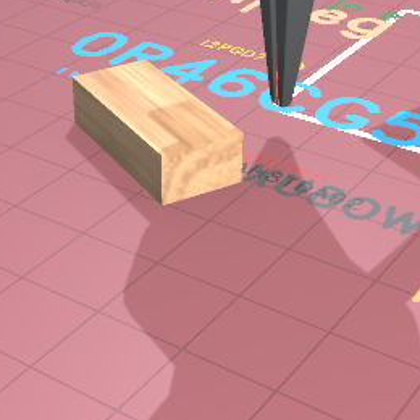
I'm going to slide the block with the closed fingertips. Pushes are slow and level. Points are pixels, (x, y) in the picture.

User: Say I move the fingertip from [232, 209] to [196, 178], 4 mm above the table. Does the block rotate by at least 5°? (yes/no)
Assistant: no
